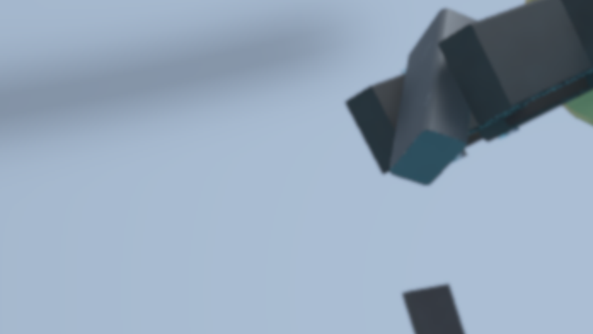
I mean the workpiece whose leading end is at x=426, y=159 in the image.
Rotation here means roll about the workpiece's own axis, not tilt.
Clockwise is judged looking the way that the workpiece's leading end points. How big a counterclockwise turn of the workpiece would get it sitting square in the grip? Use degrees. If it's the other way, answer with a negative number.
17
